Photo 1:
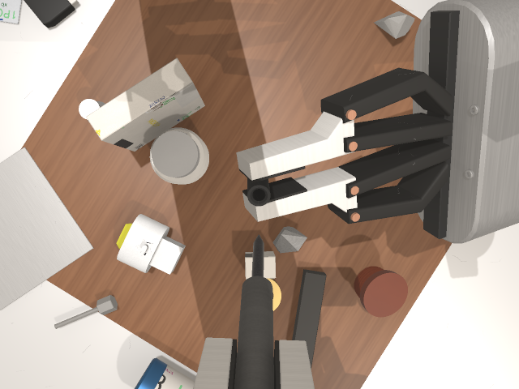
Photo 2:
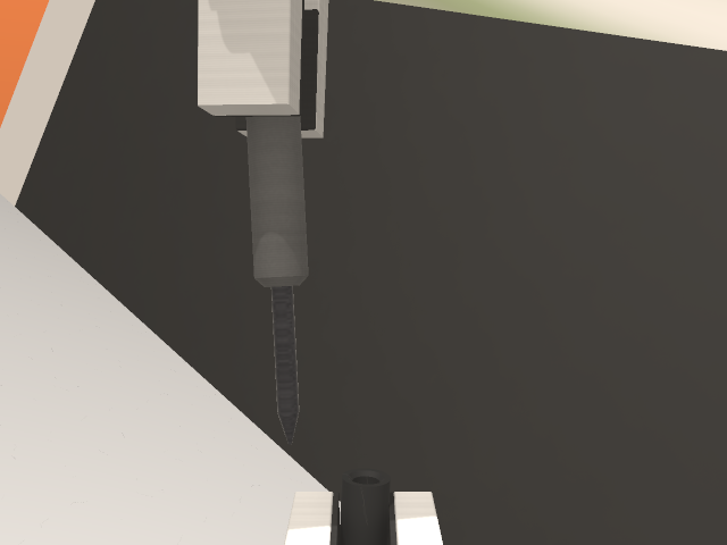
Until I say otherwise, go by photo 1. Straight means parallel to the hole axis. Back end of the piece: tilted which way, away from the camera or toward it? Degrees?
Away from the camera, 6°

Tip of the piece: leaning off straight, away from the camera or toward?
Toward

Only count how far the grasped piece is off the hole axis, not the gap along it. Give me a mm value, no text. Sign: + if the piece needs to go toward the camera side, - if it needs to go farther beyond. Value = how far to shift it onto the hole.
16.7

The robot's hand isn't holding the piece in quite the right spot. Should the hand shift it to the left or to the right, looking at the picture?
It should shift it to the right.

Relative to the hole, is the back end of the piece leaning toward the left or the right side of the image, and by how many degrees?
Toward the left side, 3 degrees

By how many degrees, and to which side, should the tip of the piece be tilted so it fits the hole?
3° to the left

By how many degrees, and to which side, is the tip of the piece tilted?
3° to the right
